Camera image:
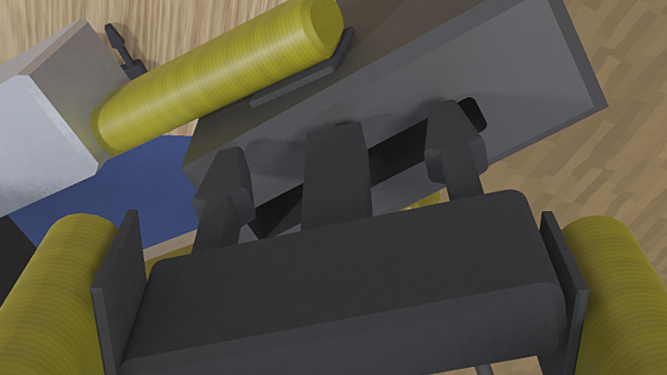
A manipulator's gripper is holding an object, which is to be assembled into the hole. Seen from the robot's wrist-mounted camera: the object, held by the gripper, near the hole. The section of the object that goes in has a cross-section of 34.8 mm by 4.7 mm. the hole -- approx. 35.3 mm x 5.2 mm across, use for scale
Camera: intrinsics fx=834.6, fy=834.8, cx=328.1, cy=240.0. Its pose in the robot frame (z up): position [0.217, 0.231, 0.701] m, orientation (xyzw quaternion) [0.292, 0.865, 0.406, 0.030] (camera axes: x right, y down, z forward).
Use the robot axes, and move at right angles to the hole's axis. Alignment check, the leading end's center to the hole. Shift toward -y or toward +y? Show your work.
Move to the right ≈ 2.9 mm, along [-0.85, 0.49, 0.18]
Move away from the viewer ≈ 6.0 mm, along [0.52, 0.80, 0.29]
y: 2.9 × 0.49 + 6.0 × 0.8 = 6.2 mm
So: +y
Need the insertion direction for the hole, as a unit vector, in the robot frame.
[0.00, 0.34, -0.94]
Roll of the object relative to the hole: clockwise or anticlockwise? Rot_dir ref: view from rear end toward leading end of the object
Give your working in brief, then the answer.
Across its leading end, its midline runs from (220, 166) to (459, 115)
Matched to the hole, that would run from (235, 194) to (448, 84)
So it's rolled about 16° clockwise
So: Clockwise
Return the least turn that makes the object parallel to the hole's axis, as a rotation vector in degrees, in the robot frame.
[2, -1, 0]
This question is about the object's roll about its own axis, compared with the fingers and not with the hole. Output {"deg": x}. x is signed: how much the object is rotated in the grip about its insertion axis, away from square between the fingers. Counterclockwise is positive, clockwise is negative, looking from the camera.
{"deg": 13}
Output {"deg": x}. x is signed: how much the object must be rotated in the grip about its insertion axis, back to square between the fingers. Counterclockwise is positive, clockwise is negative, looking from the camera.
{"deg": -13}
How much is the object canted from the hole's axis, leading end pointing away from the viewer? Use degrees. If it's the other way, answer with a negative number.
-2
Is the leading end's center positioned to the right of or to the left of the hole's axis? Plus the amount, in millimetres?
Left, 2.9 mm
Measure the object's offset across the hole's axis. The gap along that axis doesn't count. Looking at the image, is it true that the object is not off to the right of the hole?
Yes
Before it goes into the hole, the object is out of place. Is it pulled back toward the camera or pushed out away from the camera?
Pulled back
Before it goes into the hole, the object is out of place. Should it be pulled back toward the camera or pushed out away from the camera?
Pushed out
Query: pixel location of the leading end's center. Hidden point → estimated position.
(337, 141)
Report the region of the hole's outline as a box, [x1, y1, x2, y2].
[240, 94, 489, 243]
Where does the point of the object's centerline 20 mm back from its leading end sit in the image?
(338, 224)
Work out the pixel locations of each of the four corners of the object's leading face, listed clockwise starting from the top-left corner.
(215, 151), (456, 98), (461, 132), (226, 182)
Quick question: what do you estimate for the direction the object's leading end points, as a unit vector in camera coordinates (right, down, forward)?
[0.01, -0.54, 0.84]
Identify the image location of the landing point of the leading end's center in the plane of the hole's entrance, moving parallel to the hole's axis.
(337, 132)
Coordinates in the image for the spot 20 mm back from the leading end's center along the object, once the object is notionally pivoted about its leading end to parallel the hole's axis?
(338, 217)
